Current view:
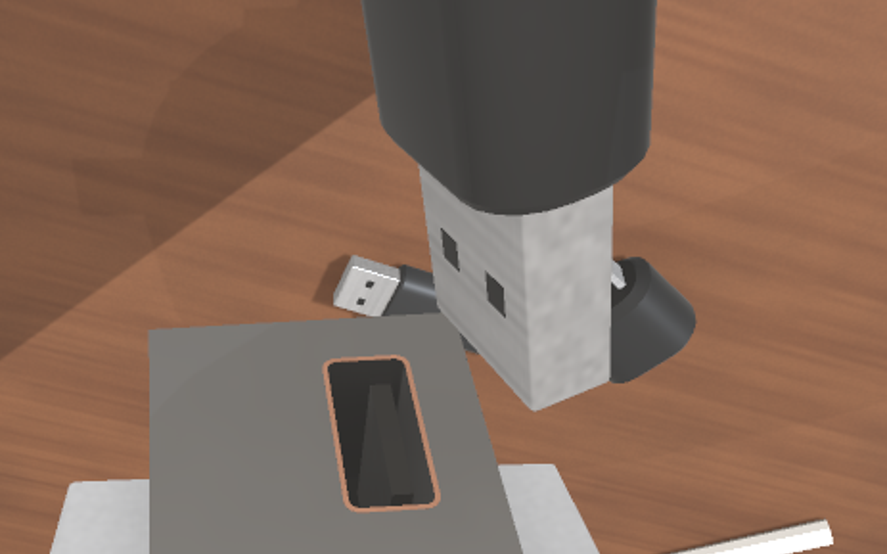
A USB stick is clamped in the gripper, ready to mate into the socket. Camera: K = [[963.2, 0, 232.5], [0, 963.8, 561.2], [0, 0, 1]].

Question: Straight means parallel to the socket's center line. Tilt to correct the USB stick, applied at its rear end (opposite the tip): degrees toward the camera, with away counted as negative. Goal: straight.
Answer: 2.6°
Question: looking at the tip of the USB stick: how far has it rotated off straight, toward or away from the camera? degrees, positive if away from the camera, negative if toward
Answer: -2.6°
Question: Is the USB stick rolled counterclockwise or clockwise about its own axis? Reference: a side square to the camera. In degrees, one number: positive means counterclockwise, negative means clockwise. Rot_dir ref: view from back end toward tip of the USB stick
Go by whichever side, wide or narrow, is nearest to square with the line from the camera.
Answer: 25.4
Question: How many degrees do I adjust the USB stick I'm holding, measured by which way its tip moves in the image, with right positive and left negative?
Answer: -14.9°
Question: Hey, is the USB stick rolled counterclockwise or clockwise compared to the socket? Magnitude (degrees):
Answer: 14.4 deg counterclockwise
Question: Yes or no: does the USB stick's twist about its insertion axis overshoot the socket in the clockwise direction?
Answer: No
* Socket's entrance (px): (378, 429)
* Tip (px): (517, 343)
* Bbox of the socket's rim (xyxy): [326, 358, 437, 509]
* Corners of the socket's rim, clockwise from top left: (326, 362), (403, 358), (437, 504), (350, 509)
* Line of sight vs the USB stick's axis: 53.1 deg
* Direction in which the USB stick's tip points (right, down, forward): [0.26, 0.65, 0.71]
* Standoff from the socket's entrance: 7.2 mm
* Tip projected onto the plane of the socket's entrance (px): (493, 431)
